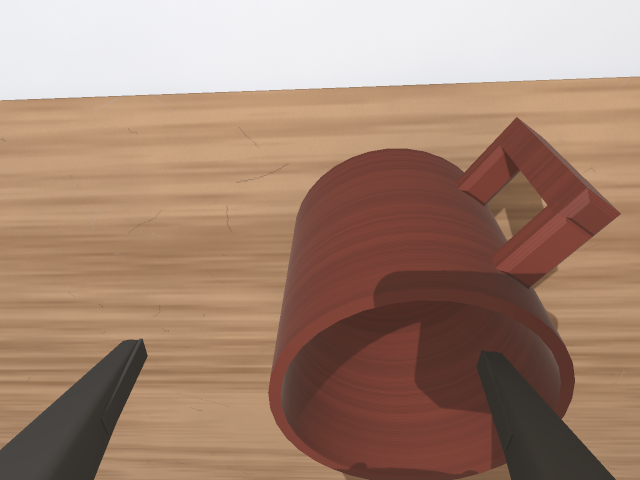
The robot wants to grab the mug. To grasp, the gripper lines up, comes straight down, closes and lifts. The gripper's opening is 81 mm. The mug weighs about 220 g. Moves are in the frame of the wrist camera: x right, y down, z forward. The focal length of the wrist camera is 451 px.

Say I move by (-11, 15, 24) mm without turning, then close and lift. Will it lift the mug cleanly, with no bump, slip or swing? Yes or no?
Yes
